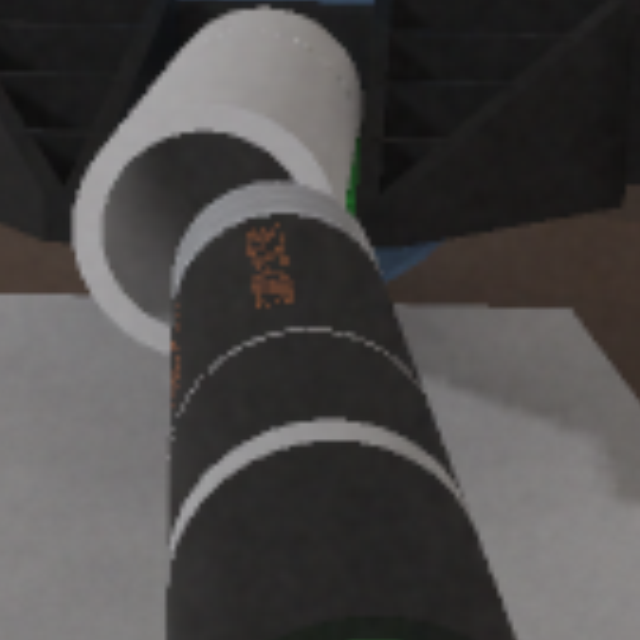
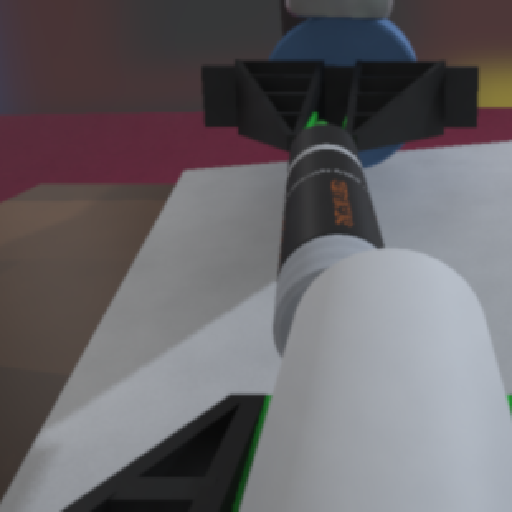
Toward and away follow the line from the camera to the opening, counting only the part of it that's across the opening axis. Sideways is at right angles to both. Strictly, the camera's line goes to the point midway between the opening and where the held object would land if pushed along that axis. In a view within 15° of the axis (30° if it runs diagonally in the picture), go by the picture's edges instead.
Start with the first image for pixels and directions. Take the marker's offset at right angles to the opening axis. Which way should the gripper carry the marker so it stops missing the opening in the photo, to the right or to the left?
It should carry it to the left.
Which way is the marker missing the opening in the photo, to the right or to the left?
It's missing it to the right.
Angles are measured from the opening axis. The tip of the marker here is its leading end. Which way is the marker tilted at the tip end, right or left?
Left
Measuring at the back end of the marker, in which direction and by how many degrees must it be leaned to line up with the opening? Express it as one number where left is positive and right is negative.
+7°
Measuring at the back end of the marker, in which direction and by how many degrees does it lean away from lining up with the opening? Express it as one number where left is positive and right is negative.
-7°
